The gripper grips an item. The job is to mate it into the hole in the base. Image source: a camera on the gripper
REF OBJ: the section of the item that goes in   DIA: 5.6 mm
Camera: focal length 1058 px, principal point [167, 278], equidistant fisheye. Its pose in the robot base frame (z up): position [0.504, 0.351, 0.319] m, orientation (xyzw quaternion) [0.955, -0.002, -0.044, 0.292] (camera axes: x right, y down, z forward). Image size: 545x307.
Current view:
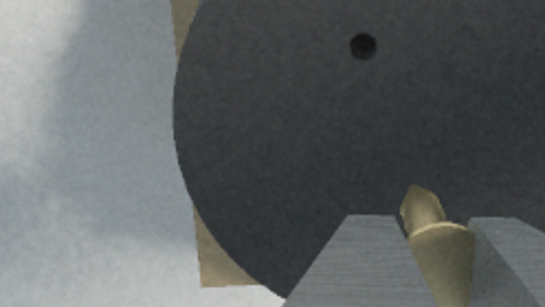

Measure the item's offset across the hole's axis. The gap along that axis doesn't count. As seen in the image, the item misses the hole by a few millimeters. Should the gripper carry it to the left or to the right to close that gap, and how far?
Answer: To the left, 1.1 mm
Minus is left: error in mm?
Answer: 1.1 mm
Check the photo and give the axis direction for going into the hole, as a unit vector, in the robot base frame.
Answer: [0.01, -0.13, -0.99]
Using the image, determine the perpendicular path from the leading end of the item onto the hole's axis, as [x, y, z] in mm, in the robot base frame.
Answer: [-1.1, 0.1, 0.0]
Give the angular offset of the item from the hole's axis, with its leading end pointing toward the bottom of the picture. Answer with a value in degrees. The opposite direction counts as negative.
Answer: 0
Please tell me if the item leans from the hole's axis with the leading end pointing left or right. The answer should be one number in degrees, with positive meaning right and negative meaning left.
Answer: -1
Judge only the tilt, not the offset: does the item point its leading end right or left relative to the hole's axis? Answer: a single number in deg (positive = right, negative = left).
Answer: -1
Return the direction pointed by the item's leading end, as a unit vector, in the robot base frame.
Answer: [0.00, -0.13, -0.99]
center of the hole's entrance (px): [363, 47]
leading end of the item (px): [412, 186]
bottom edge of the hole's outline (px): [362, 60]
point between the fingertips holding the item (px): [428, 253]
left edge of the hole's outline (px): [349, 46]
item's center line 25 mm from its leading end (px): [438, 260]
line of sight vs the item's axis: 23 degrees
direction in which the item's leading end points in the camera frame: [0.08, -0.44, 0.89]
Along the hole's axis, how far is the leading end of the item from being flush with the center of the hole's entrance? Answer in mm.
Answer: Hard to tell from nearly end-on: about 76 to 100 mm. A look from the side would settle it.
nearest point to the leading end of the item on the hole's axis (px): [405, 185]
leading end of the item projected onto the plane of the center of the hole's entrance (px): [368, 47]
